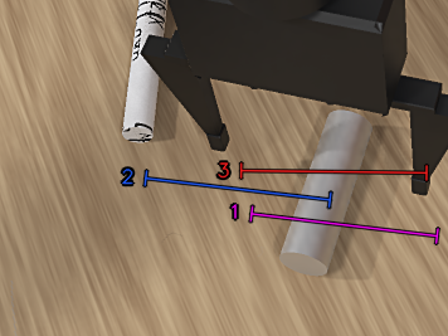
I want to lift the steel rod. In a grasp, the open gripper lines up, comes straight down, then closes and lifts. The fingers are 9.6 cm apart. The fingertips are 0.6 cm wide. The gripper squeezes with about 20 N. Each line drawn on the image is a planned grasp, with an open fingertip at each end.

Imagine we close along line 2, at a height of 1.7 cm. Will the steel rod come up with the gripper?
No.
